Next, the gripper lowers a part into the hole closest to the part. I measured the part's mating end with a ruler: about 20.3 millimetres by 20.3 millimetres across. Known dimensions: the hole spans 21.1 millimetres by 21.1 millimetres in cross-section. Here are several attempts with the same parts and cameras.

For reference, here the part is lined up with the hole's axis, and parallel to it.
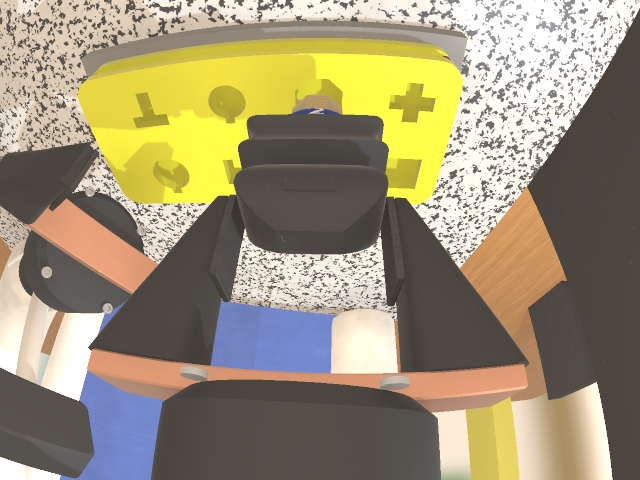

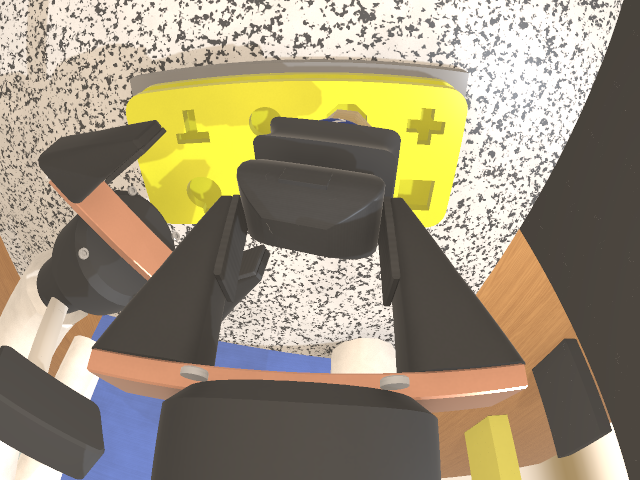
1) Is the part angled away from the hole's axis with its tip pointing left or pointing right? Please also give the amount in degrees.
15.1 degrees right
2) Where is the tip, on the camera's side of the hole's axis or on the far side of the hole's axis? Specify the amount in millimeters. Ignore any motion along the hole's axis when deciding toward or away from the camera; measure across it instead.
9.0 mm to the camera's side
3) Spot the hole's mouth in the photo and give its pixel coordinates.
[346, 122]
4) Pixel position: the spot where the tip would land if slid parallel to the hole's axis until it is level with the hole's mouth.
[347, 106]
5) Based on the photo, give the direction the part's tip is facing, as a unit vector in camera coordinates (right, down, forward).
[0.28, -0.68, 0.68]

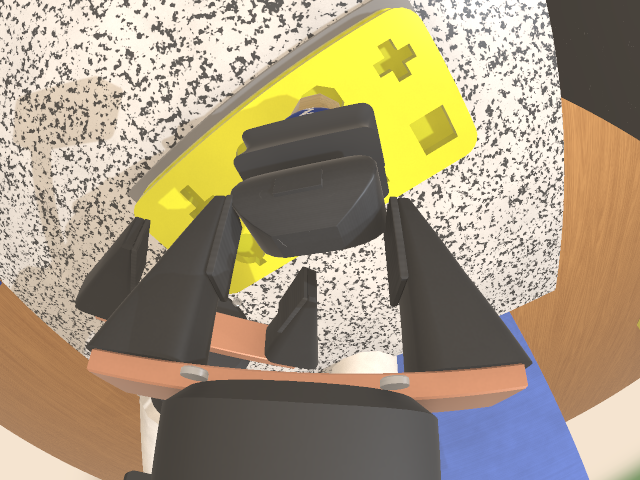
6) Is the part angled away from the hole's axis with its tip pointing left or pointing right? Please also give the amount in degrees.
6.1 degrees right
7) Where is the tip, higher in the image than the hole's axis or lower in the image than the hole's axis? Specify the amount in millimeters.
4.1 mm higher
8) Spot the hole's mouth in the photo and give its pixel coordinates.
[321, 107]
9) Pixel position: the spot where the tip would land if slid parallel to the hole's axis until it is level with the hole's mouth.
[314, 99]
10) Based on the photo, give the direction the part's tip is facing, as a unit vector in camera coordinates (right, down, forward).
[0.03, -0.79, 0.61]

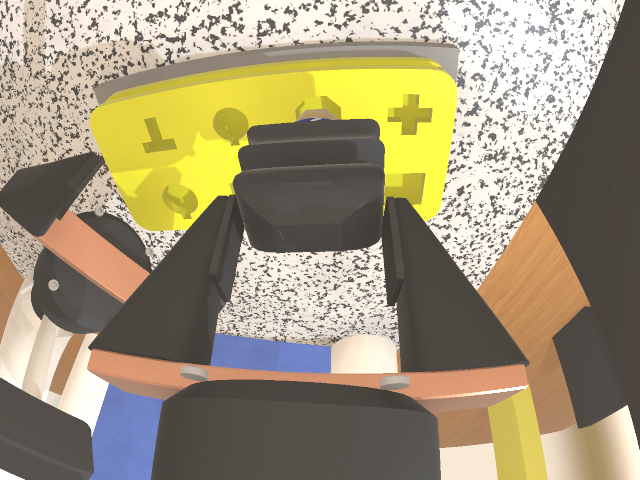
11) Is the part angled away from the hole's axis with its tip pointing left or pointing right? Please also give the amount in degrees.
0.4 degrees left
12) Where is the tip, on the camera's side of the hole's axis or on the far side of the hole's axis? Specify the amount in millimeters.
0.2 mm to the camera's side
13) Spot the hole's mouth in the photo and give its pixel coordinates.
[318, 117]
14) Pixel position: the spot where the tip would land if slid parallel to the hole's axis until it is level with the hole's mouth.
[319, 116]
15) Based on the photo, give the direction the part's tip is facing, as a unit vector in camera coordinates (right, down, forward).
[0.03, -0.70, 0.71]

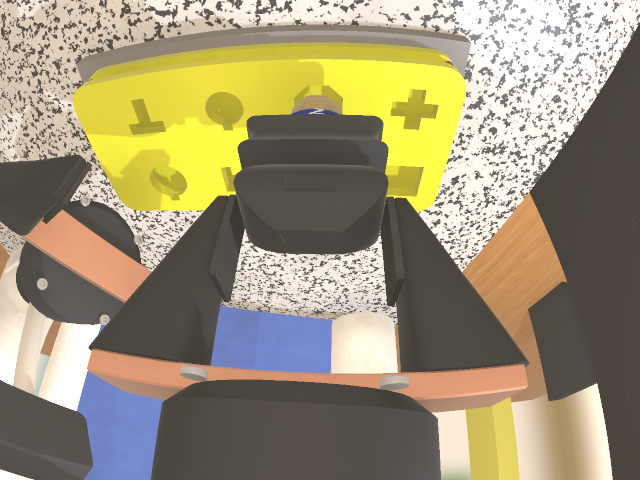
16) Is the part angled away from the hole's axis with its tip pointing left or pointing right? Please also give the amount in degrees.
0.1 degrees left
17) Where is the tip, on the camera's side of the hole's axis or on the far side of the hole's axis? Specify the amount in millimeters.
0.0 mm
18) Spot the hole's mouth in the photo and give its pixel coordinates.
[318, 106]
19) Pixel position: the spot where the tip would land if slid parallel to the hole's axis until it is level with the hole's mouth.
[317, 106]
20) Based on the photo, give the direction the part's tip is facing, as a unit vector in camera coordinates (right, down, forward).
[0.03, -0.79, 0.62]

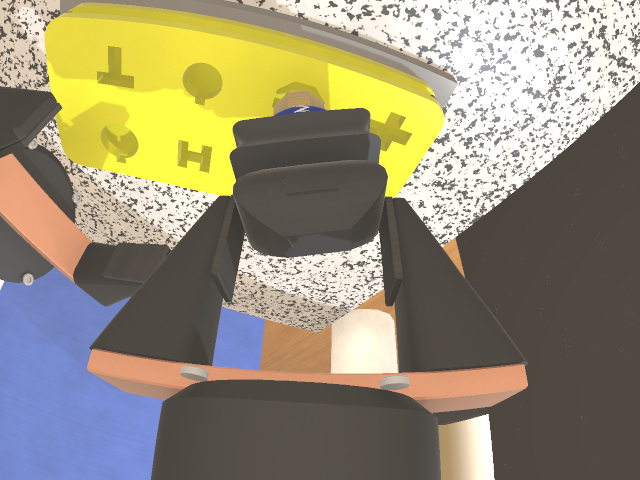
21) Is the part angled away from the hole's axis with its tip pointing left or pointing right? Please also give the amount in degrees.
8.9 degrees left
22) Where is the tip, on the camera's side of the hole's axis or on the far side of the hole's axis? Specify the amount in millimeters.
0.2 mm to the camera's side
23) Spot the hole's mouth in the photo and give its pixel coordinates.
[298, 104]
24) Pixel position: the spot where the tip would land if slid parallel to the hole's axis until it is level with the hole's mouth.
[298, 104]
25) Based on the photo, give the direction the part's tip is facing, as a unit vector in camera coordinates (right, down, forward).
[-0.12, -0.81, 0.58]

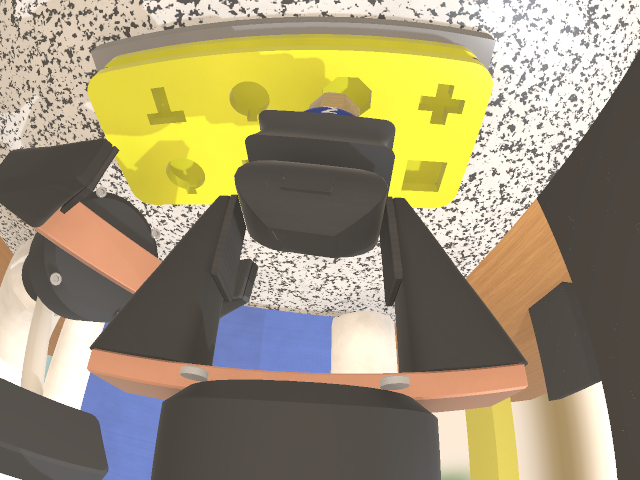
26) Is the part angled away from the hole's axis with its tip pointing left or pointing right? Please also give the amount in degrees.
8.2 degrees right
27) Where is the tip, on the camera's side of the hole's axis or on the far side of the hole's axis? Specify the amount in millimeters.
1.8 mm to the far side
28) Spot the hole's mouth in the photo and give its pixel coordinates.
[346, 98]
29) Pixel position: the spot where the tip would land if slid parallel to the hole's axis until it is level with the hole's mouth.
[336, 102]
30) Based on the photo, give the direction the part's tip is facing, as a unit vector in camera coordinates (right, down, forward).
[0.17, -0.79, 0.59]

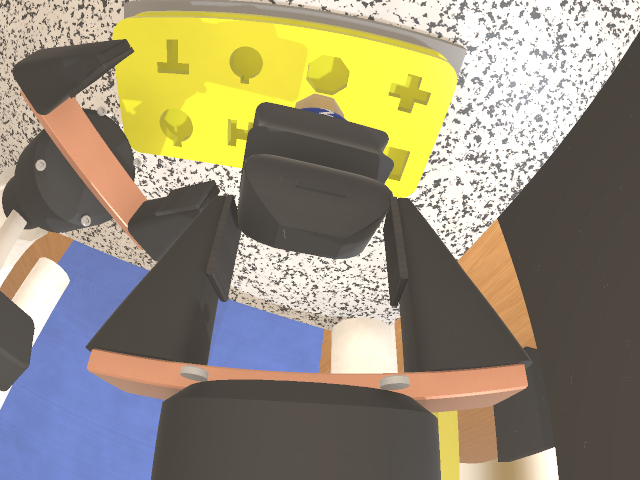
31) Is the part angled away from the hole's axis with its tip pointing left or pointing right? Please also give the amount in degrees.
6.6 degrees left
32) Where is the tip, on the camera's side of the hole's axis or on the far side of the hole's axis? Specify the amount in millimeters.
5.6 mm to the far side
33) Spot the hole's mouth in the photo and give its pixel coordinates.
[327, 75]
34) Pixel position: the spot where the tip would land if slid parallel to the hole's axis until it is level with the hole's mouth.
[325, 85]
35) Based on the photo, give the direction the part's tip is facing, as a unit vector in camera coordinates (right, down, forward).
[0.03, -0.79, 0.61]
